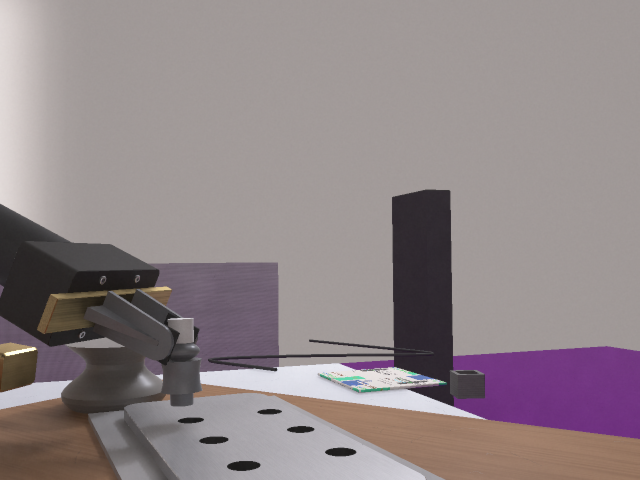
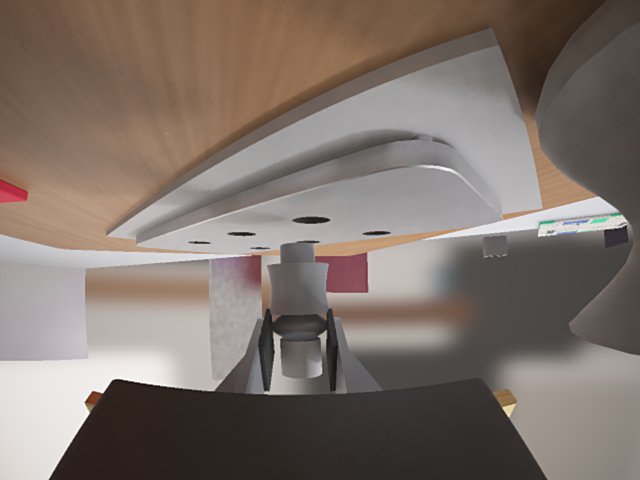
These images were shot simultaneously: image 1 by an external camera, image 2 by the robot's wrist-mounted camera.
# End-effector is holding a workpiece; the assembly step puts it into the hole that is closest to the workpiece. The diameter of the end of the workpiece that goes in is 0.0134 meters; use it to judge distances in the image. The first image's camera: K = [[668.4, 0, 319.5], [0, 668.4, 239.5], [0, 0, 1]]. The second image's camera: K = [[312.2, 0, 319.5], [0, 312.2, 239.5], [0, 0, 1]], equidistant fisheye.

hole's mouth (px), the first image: [190, 420]
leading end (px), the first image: [182, 404]
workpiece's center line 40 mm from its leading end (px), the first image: [180, 335]
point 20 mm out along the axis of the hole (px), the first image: [190, 386]
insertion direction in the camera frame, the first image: [0.01, 1.00, -0.03]
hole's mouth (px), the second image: [311, 220]
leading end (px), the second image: [297, 245]
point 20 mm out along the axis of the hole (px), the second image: [311, 270]
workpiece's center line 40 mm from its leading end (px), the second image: [300, 348]
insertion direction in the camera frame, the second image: [-0.01, -0.99, 0.13]
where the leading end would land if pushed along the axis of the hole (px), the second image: [297, 219]
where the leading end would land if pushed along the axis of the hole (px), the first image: [182, 422]

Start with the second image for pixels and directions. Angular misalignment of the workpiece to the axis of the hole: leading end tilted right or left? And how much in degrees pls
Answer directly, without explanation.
left, 1°

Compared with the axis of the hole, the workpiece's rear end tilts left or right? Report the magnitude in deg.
right, 1°

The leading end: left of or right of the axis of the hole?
left

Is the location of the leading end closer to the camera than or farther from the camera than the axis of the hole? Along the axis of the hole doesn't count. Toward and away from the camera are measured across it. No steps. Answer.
closer

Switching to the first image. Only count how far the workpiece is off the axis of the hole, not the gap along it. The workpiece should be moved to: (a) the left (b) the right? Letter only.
b
